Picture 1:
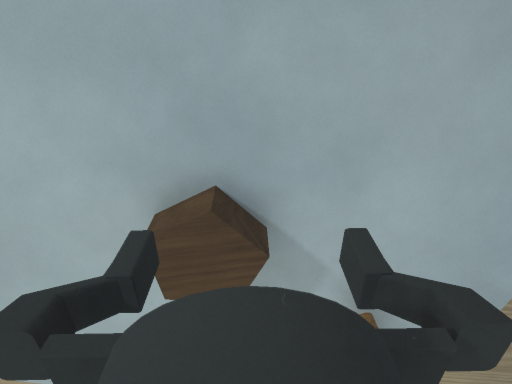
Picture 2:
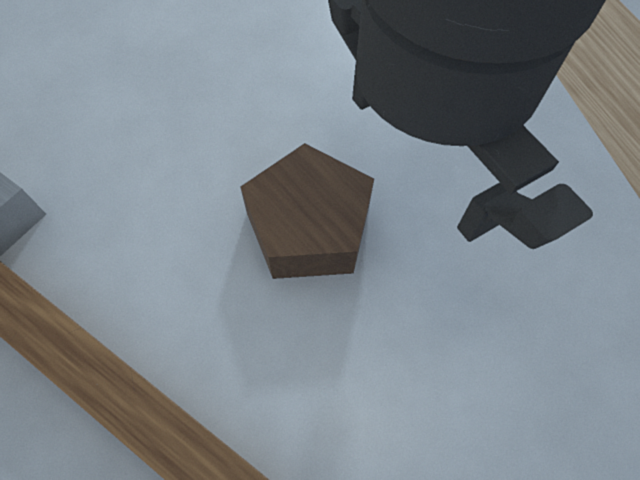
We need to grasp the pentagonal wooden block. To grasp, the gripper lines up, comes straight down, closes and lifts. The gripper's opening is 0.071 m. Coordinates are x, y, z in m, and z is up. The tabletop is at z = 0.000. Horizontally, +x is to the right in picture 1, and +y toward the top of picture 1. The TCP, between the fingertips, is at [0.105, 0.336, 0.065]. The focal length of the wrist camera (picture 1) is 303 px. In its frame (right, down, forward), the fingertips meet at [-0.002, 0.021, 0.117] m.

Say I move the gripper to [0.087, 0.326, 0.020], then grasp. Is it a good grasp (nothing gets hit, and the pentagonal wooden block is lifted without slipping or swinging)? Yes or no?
No

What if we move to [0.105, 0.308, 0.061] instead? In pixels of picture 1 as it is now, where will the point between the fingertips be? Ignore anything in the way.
[250, 291]
